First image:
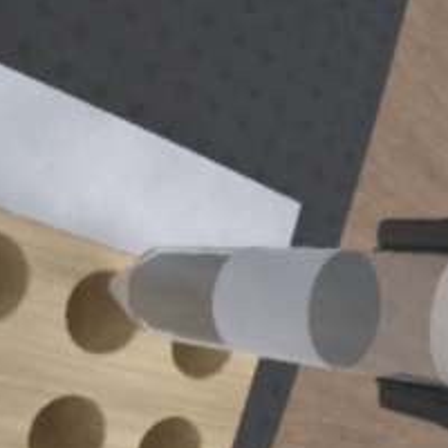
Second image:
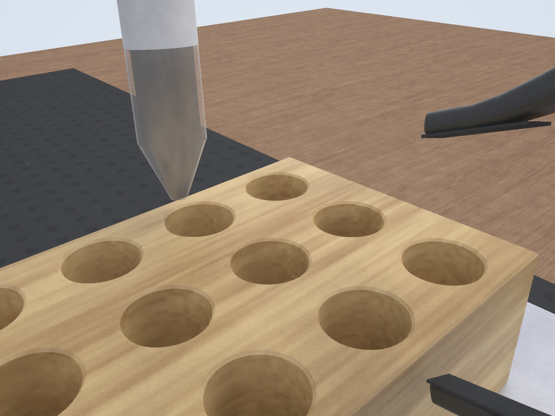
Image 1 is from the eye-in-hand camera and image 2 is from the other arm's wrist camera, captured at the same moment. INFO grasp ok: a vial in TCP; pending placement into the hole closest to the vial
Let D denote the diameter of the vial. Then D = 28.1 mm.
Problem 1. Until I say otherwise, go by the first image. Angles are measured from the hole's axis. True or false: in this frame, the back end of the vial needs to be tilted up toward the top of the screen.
False

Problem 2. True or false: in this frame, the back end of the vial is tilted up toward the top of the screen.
True

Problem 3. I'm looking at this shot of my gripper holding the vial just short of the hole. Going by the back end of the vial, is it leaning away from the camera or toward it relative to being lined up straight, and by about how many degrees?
Away from the camera, 3°

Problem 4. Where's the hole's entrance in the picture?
[105, 312]

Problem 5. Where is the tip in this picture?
[117, 286]

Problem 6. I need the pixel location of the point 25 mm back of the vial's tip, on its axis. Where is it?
[164, 291]

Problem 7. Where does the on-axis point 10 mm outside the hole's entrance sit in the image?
[120, 317]

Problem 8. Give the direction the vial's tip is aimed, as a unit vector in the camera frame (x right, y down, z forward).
[-0.63, -0.02, 0.77]

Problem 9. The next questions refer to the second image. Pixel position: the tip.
[179, 197]

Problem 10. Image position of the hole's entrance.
[199, 218]

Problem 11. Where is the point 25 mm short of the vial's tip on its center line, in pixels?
[172, 140]

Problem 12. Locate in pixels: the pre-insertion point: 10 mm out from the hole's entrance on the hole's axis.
[197, 197]

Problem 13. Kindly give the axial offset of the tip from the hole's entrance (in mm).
7.3

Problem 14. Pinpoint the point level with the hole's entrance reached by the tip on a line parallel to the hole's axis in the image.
[180, 212]

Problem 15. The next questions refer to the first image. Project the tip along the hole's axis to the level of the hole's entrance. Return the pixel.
[106, 283]
